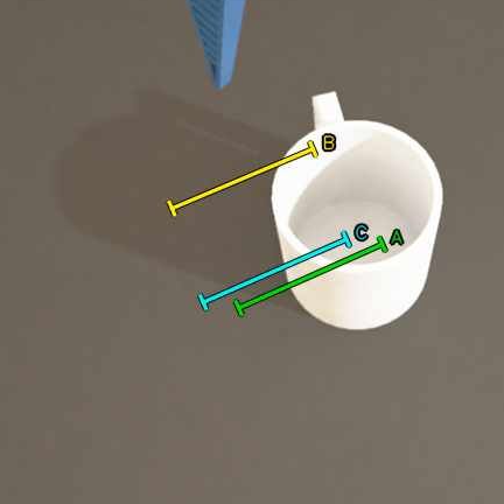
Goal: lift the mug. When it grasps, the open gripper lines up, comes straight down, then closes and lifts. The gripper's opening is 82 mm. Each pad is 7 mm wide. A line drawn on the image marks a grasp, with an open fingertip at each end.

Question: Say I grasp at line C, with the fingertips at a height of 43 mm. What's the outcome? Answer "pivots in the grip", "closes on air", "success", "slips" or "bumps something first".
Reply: success
